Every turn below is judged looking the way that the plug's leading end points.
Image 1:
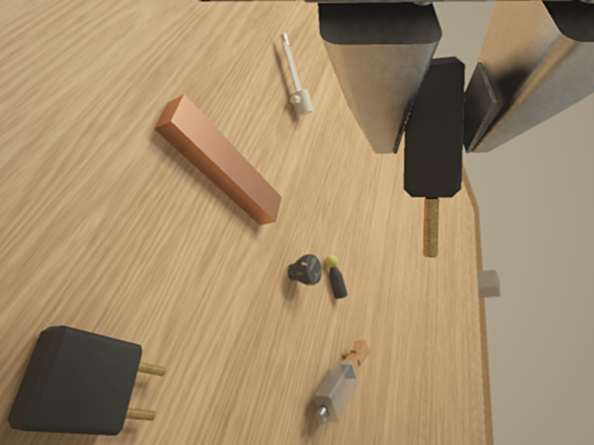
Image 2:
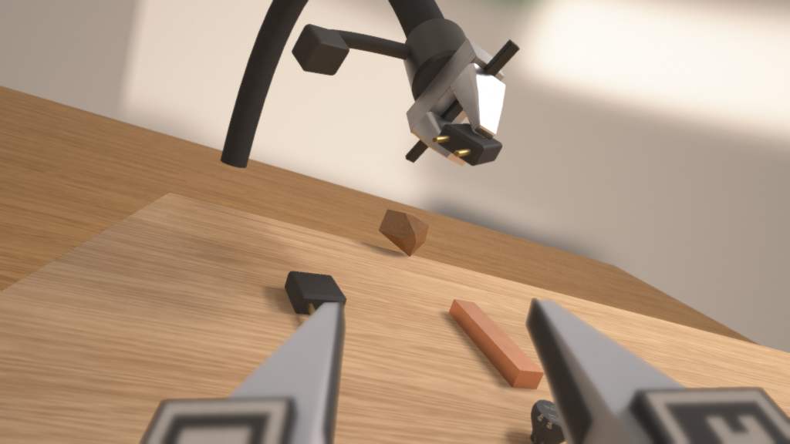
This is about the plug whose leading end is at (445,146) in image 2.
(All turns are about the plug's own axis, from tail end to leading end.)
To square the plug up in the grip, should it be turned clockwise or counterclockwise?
Counterclockwise
